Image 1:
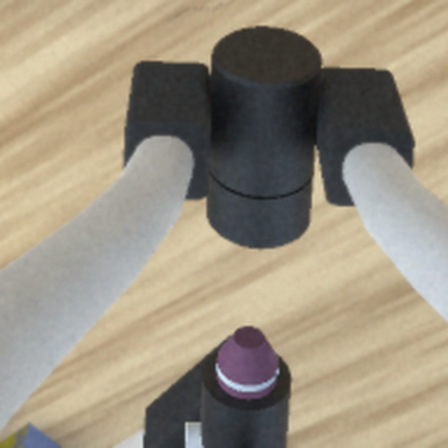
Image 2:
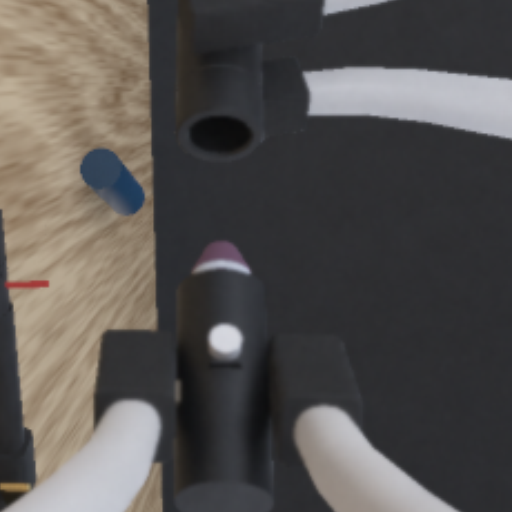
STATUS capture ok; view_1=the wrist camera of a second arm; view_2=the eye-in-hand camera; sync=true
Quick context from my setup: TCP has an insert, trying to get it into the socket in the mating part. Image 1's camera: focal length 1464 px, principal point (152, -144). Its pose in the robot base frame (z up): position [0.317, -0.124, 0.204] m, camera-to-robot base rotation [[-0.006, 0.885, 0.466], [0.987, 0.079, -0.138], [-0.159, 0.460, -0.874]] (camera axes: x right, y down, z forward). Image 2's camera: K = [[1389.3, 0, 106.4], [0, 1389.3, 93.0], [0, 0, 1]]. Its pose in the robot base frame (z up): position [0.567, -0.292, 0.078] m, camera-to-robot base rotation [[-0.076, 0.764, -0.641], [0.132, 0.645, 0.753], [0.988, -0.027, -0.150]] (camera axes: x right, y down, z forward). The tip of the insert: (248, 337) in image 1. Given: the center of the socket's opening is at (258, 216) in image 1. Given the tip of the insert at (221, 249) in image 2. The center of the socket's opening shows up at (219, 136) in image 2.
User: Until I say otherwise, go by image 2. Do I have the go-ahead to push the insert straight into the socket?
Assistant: Yes. It's lined up and straight, so slide it straight in.

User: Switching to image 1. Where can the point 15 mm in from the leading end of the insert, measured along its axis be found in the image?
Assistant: (244, 421)

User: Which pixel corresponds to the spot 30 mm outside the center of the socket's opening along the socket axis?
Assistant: (248, 394)

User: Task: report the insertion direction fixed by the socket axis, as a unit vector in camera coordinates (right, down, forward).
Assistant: [0.01, -0.90, -0.44]

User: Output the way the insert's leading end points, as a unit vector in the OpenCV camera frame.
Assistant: [0.01, -0.90, -0.44]

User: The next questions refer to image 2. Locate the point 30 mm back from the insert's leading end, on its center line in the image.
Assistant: (223, 454)

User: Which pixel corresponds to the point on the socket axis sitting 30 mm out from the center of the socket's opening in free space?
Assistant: (222, 314)

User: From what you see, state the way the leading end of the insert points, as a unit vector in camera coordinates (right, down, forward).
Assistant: [0.04, -0.76, 0.65]

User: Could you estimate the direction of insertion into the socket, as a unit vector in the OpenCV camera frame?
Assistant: [0.04, -0.76, 0.65]

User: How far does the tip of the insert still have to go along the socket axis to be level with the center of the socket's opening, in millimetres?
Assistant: 20.0 mm

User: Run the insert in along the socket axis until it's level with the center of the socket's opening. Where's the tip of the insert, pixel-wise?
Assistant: (219, 135)

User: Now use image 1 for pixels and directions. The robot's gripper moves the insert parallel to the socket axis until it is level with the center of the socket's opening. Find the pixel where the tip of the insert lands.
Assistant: (255, 215)
